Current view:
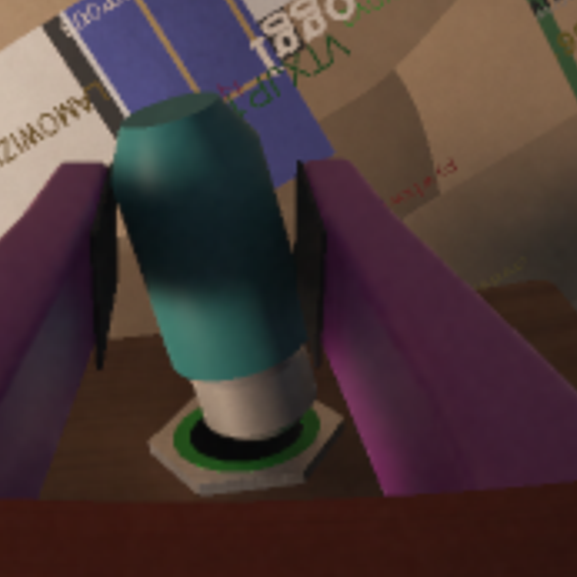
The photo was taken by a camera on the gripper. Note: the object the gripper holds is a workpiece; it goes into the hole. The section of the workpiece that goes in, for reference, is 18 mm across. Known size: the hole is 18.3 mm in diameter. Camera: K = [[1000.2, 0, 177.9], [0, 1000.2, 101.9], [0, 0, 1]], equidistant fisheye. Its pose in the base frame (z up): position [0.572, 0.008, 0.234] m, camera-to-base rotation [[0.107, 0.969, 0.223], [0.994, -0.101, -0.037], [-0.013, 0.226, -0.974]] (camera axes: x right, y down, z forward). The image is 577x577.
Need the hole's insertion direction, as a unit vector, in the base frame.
[1.00, 0.03, 0.00]

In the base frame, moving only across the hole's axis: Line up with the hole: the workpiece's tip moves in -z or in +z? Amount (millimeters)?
2.0 mm -z

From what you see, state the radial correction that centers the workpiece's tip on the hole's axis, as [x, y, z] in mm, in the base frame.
[0.1, -3.3, -2.0]

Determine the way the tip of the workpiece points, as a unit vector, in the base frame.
[0.98, 0.18, -0.01]

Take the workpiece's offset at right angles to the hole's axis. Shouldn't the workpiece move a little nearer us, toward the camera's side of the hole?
No

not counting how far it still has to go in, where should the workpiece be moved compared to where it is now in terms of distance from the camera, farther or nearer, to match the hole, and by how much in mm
farther, 2.1 mm

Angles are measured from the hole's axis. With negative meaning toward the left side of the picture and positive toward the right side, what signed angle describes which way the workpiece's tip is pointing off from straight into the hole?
+9°

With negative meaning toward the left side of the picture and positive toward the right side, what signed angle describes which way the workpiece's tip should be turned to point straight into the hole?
-9°

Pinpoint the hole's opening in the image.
[246, 430]

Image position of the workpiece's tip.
[265, 416]

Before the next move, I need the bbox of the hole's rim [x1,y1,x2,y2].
[189, 401, 303, 462]

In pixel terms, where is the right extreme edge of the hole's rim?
[303, 422]

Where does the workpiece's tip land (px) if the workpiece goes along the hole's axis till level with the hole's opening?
[267, 434]

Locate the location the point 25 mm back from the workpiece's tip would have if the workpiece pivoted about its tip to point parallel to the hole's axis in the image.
[247, 272]

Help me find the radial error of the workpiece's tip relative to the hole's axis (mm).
3.8
